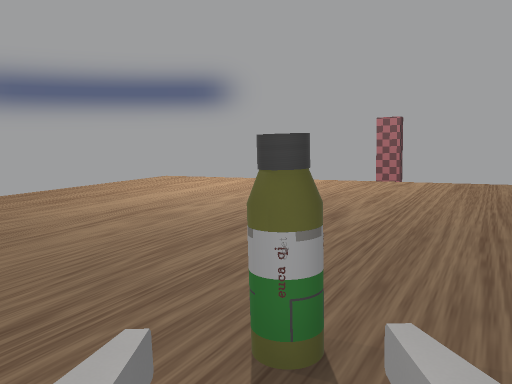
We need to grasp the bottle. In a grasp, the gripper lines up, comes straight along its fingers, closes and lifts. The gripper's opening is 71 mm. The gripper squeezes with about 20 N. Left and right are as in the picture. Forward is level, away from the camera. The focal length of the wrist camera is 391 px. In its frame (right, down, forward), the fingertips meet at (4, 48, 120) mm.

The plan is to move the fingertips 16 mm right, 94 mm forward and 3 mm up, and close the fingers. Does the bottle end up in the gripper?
Yes

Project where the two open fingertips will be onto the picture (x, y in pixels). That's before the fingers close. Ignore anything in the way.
(226, 253) and (357, 250)

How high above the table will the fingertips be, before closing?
57 mm
